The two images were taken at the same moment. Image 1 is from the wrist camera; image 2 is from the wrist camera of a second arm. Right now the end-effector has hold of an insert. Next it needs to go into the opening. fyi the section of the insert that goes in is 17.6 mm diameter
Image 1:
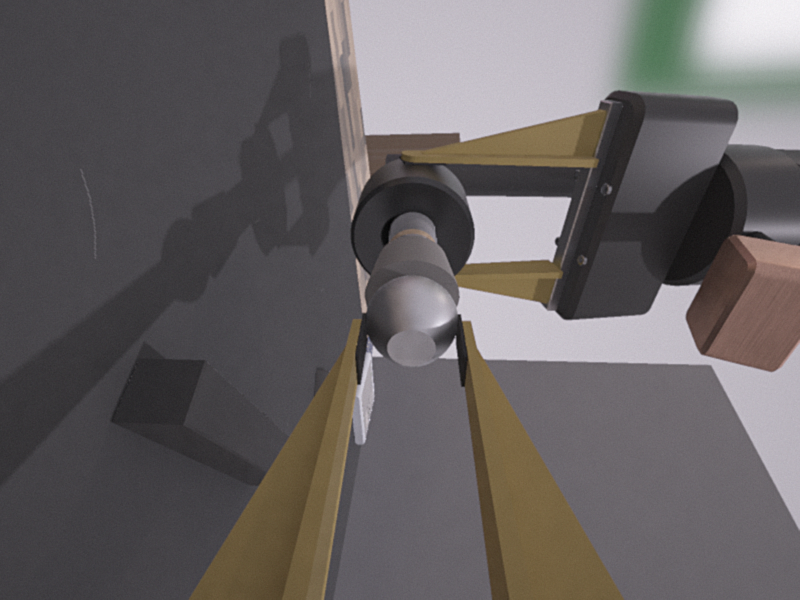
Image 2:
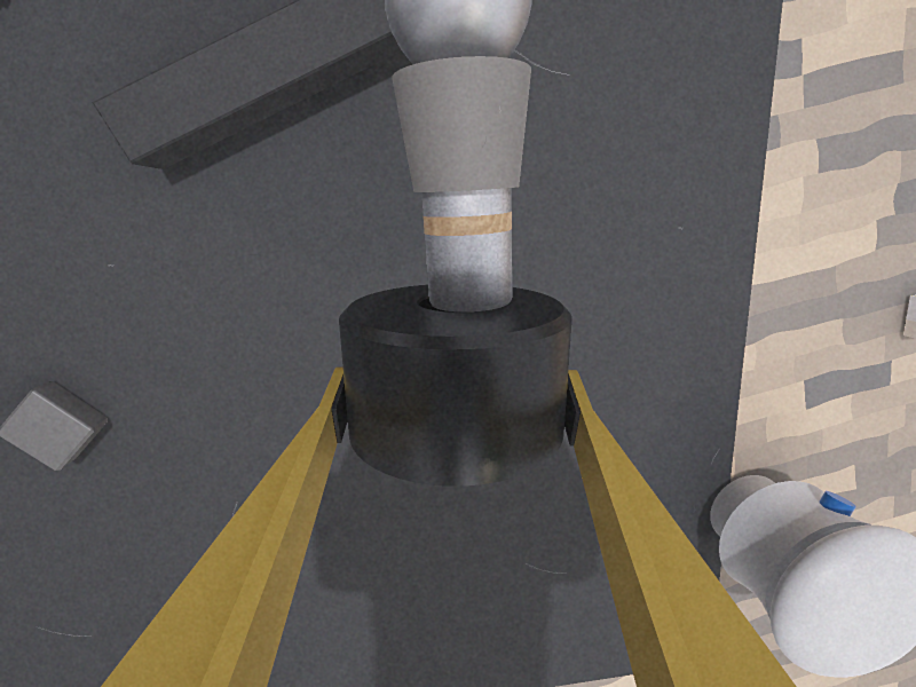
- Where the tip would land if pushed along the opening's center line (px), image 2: (470, 304)
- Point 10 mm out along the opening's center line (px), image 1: (404, 248)
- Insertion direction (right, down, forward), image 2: [0.01, 0.95, 0.32]
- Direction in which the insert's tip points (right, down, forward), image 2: [0.05, 0.95, 0.32]
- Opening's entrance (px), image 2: (460, 301)
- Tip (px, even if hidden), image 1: (412, 232)

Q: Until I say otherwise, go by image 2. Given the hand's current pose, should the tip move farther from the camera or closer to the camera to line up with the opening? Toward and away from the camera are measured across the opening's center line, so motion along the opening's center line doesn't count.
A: Farther
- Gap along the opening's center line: 0.5 mm
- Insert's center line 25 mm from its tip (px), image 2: (465, 177)
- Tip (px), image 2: (470, 301)
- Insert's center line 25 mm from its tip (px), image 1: (412, 266)

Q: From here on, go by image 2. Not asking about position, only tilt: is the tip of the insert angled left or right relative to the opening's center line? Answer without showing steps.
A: Right

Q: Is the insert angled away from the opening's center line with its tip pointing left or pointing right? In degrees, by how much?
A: 2.5 degrees right
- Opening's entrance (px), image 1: (405, 237)
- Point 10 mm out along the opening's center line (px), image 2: (460, 255)
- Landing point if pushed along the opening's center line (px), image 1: (412, 232)

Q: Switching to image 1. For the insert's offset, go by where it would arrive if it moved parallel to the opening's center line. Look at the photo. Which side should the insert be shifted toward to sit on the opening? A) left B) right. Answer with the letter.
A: A

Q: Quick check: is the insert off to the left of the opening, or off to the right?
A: It's off to the right.
